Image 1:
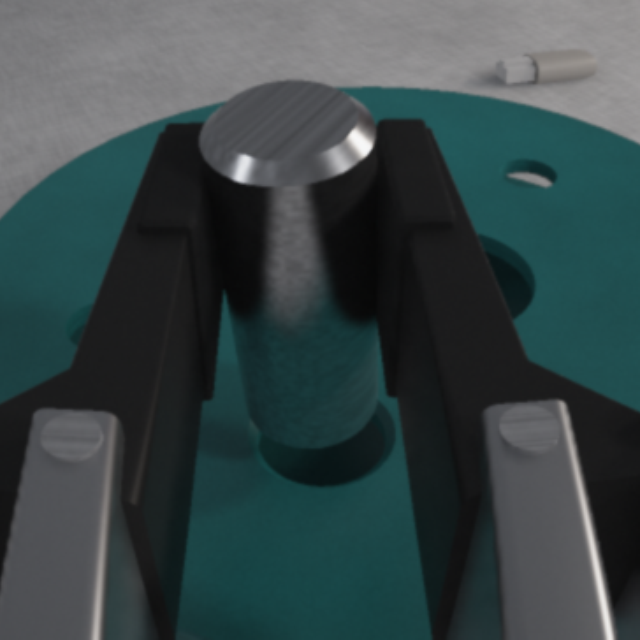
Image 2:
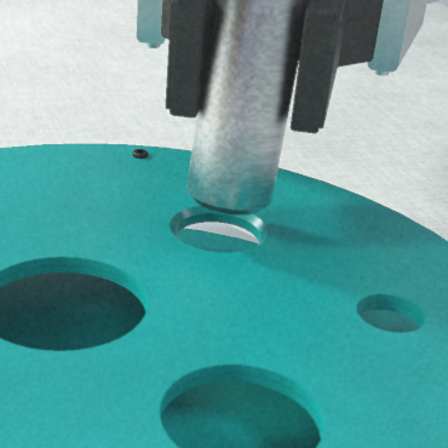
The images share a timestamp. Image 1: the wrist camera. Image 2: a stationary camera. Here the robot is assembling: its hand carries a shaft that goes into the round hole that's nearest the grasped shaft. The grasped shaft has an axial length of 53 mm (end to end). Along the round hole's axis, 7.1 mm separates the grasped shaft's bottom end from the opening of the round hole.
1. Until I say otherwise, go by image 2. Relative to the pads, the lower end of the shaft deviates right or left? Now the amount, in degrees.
3 deg left
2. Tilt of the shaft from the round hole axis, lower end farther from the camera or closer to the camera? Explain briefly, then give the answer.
Lower end at (227, 202)
30 mm back along its center line: (249, 75)
If it were straight, that would be at (240, 79)
The difference has a component of 5.6 px farther from the camera
At about 1.49 px/mm, that's 5.6 / 1.49 = 3.8 mm
Its top leans asin(3.8 / 30) = 7° that way, so its lower end points closer to the camera
So: closer
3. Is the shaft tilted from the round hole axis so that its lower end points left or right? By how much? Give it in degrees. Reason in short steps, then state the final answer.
Lower end at (227, 202)
30 mm back along its center line: (249, 75)
If it were straight, that would be at (240, 79)
The difference has a component of 9.1 px right
At about 4.53 px/mm, that's 9.1 / 4.53 = 2.0 mm
Its top leans asin(2.0 / 30) = 4° that way, so its lower end points left
So: 4 deg left
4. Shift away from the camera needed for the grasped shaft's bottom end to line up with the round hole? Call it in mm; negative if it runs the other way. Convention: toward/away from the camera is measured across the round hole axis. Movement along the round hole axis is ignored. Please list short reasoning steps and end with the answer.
Image 2: lower end at (227, 202), round hole at (218, 227)
Image 1: lower end at (312, 401), round hole at (322, 431)
Let g be the gap along the axis, d the offset away from image 2's camera, and s the offset to the right in image 2
s ≈ 1.6 mm
In image 2 it looks 6.2 mm out along the axis: 0.88 g + 0.47 d = 6.2
In image 1 it looks 4.7 mm out along the axis: 0.67 g - 0.73 d - 0.09 s = 4.7
Solving: g = 7.1 mm, d = -0.1 mm
So: 0.1
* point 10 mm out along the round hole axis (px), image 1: (322, 388)
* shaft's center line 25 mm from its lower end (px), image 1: (301, 290)
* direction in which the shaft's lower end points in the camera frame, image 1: [0.08, 0.83, 0.55]
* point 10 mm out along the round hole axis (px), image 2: (222, 190)
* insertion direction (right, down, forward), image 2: [-0.07, 0.85, 0.53]
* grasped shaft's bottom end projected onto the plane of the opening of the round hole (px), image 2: (225, 228)
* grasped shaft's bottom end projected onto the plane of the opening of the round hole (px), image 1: (312, 432)
